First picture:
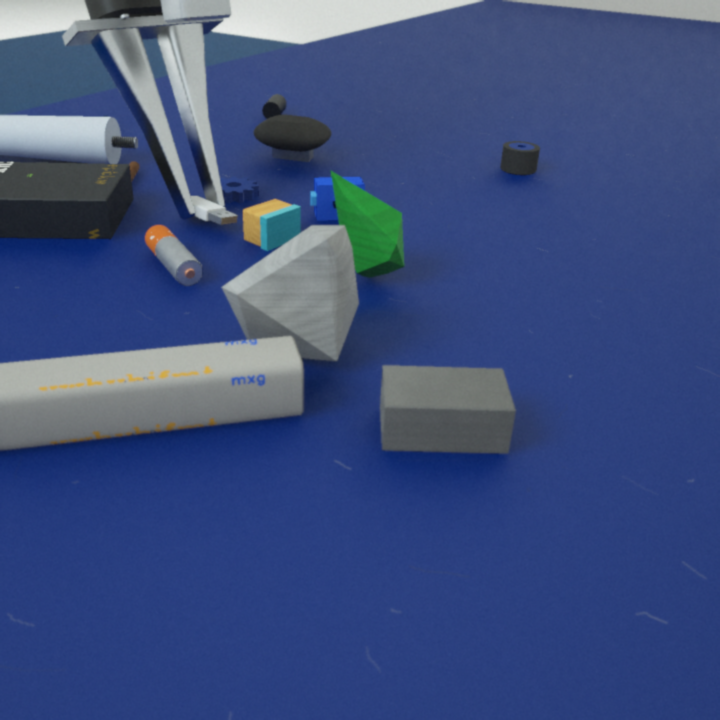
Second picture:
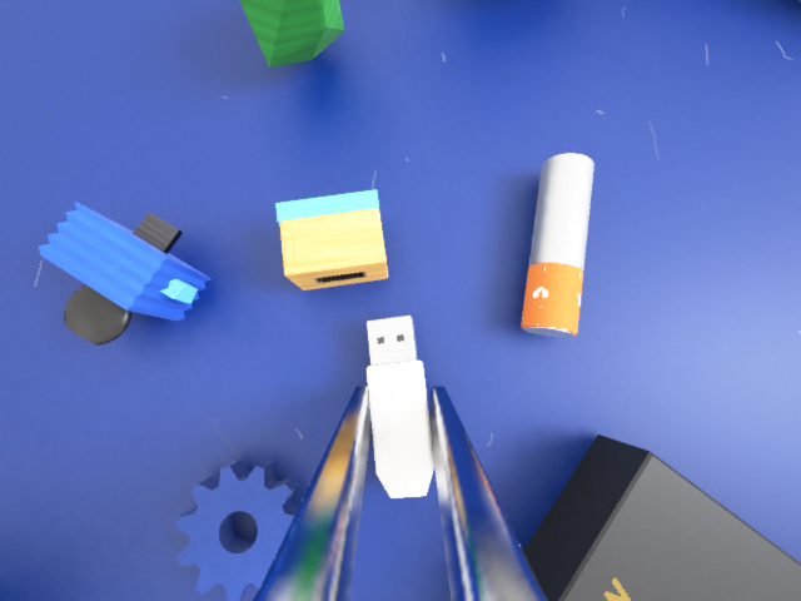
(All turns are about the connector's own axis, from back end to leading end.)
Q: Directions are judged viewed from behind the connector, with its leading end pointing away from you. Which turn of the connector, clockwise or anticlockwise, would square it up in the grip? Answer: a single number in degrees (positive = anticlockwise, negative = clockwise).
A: -9

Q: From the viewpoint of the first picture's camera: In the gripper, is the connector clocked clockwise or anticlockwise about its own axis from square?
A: clockwise

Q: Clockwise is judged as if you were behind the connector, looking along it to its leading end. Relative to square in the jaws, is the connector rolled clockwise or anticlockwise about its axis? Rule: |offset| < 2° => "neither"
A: anticlockwise
